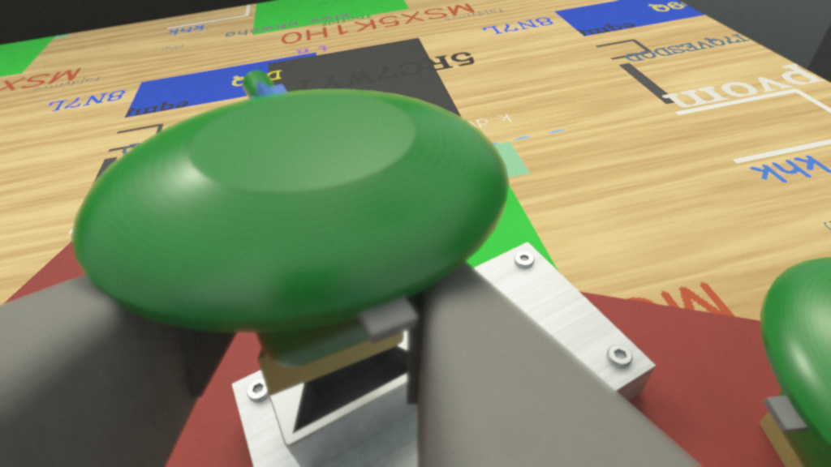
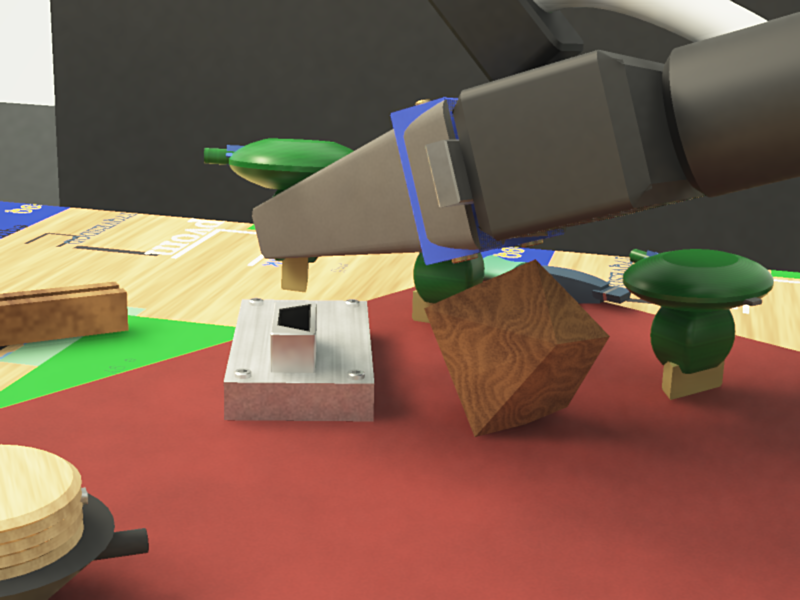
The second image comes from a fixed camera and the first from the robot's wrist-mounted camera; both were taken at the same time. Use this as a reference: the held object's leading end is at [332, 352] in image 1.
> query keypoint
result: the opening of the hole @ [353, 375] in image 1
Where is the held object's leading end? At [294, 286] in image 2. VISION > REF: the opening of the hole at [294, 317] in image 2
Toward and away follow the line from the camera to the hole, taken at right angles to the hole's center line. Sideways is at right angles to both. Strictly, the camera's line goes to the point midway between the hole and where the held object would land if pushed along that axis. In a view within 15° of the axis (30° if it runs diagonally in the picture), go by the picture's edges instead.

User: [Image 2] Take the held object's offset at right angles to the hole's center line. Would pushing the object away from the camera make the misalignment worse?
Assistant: No
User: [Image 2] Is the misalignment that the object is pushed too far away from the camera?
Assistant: No
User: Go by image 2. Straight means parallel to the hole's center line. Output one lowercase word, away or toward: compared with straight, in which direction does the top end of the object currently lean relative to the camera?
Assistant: away
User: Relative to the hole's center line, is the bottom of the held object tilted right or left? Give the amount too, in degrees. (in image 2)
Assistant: Left, 1.9°
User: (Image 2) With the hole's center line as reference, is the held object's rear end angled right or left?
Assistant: Right
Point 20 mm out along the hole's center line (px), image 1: [333, 318]
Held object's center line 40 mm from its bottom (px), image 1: [312, 176]
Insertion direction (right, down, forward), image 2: [-0.03, 0.95, 0.30]
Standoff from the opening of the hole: 10.9 mm
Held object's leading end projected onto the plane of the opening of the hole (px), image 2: [294, 319]
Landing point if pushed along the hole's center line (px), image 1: [343, 380]
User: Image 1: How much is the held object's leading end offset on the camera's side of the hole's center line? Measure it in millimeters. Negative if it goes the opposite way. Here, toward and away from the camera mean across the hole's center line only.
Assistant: 0.2
